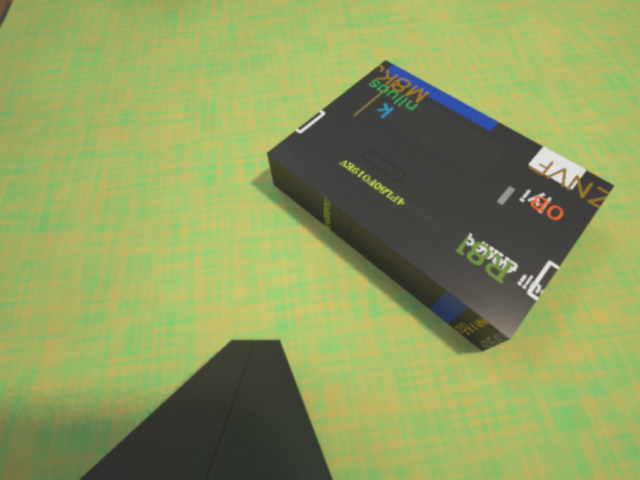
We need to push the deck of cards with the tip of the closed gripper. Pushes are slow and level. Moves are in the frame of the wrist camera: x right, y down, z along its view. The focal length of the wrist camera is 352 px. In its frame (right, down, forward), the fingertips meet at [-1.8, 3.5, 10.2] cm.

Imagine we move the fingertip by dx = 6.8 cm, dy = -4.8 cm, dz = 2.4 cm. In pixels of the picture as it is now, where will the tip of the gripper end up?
[461, 203]

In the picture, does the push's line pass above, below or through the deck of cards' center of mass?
Below it

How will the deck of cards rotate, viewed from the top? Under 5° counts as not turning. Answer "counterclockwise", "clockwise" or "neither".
counterclockwise
